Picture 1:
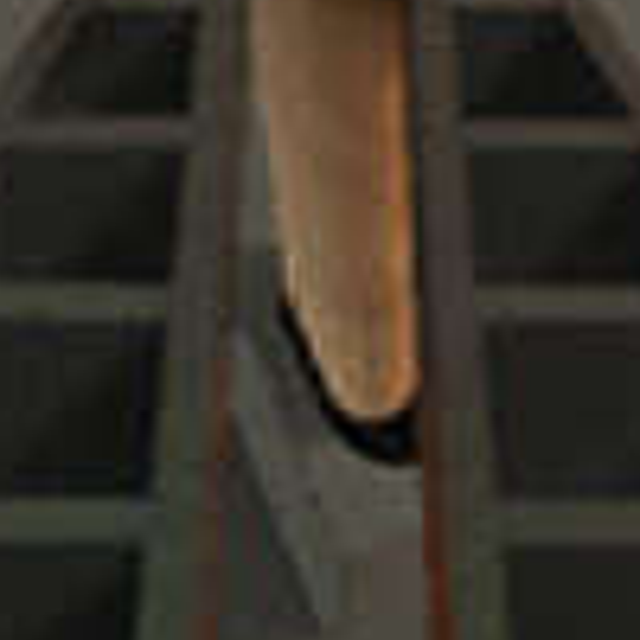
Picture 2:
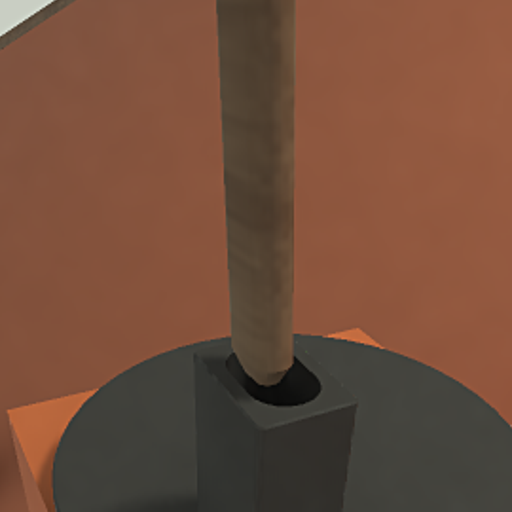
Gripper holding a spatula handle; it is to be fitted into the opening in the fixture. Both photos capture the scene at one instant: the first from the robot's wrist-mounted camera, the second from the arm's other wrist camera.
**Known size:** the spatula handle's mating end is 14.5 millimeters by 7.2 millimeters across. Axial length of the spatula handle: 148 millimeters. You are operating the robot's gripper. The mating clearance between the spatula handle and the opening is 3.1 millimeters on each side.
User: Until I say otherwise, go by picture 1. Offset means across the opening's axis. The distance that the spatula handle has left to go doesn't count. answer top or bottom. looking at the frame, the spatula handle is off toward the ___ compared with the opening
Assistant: bottom
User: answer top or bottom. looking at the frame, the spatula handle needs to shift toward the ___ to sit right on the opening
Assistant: top
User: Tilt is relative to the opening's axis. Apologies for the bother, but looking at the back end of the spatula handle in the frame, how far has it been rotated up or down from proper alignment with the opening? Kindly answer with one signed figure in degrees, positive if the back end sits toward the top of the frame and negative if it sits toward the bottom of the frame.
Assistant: +3.4°
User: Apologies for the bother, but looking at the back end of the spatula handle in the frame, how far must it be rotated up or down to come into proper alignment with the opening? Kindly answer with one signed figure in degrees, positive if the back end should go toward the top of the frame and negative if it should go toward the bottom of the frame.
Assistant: -3.4°
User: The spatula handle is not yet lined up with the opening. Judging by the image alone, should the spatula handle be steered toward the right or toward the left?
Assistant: Toward the right
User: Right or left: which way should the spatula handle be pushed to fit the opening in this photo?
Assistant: It should be pushed to the right.
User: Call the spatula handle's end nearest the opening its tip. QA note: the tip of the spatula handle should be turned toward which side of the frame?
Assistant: Left
